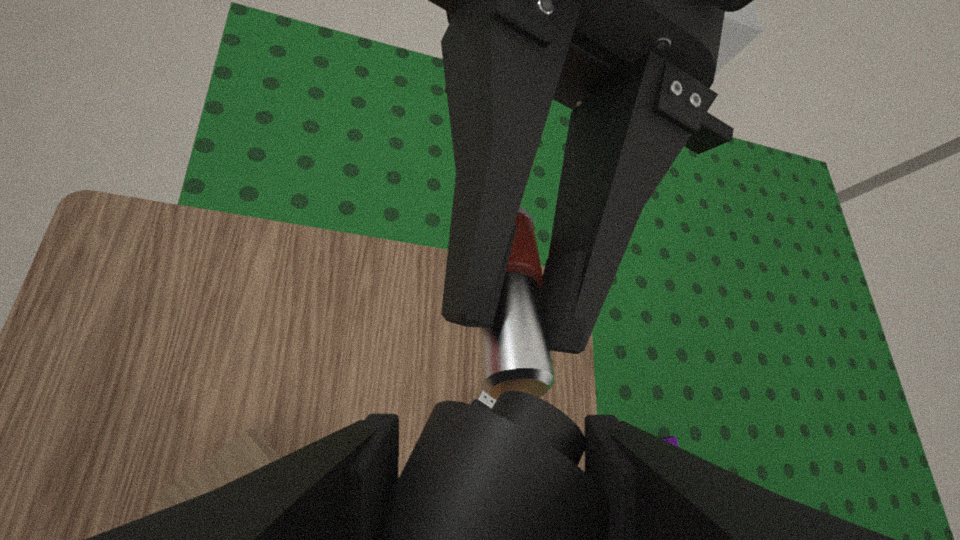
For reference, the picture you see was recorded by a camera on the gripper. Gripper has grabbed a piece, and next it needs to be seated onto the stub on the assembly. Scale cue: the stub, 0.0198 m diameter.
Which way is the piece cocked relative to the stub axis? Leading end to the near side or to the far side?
far side
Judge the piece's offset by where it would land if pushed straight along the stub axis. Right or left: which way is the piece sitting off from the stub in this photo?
right
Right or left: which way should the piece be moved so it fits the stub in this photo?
left
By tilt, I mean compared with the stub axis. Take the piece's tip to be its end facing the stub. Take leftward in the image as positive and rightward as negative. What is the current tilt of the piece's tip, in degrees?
-33°
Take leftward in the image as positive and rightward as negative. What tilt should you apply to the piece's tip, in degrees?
33°
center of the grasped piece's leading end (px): (541,421)
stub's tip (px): (518,391)
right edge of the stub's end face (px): (548,388)
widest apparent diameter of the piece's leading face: 100 px
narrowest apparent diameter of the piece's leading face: 37 px
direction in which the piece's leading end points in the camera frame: [0.51, -0.65, 0.56]
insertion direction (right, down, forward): [-0.06, -0.78, 0.62]
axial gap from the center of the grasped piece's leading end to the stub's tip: 8.8 mm
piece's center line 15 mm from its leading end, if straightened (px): (550,487)
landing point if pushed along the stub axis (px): (536,387)
